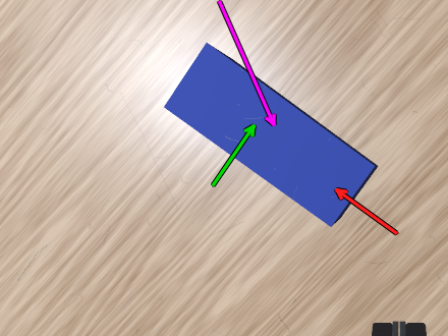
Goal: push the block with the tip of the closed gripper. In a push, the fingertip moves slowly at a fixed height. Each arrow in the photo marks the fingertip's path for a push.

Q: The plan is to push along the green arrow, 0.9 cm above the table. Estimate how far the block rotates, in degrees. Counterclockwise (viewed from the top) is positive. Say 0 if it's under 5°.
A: -25
